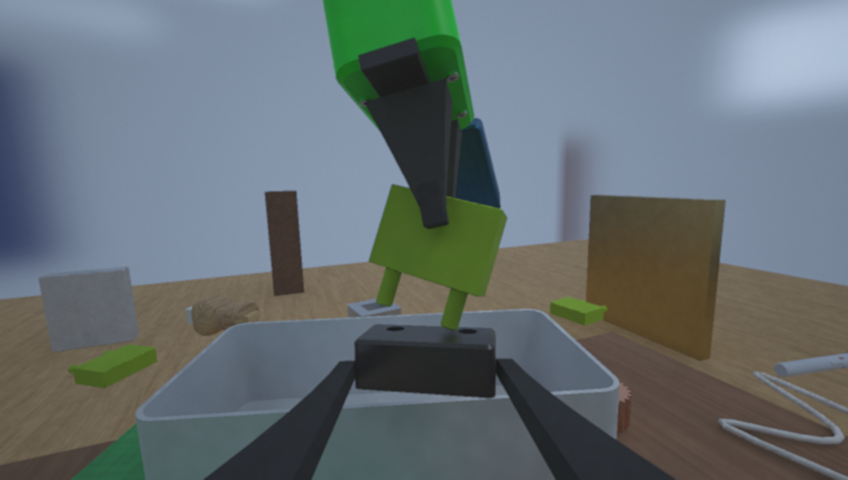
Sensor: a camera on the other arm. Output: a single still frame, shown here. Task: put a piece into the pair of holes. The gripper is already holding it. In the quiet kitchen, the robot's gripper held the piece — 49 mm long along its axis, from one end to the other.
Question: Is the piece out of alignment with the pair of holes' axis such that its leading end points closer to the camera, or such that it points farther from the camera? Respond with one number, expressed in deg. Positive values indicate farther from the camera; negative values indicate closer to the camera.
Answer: -4

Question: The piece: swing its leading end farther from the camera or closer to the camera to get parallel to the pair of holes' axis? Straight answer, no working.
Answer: Farther

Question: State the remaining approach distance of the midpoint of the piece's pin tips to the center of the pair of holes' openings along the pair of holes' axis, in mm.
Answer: 5 mm

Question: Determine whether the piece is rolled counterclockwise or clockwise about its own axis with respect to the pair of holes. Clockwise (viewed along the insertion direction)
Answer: Clockwise

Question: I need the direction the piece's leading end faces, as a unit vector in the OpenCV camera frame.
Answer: [-0.28, 0.96, -0.04]

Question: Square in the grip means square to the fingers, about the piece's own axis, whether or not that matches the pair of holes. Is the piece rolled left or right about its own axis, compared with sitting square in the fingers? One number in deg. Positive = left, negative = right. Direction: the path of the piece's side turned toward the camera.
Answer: +8

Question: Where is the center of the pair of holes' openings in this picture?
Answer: [430, 330]

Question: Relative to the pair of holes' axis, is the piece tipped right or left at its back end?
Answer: Right

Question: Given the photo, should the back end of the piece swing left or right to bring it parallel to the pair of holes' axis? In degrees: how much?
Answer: Left, 17°

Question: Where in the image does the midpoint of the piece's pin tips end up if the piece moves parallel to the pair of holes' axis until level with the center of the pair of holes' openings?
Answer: [415, 329]

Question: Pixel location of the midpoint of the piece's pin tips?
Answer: [414, 315]

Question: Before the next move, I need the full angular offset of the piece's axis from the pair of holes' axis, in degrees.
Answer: 18°

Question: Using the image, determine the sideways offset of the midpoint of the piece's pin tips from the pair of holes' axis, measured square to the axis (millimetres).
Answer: 7 mm
